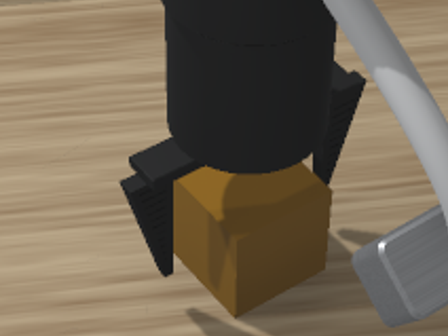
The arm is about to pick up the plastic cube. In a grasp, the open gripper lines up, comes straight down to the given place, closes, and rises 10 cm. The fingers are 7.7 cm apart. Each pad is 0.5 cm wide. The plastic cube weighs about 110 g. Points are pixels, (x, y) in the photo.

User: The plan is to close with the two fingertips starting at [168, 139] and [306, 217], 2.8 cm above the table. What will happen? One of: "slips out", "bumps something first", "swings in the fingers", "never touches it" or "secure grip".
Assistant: bumps something first
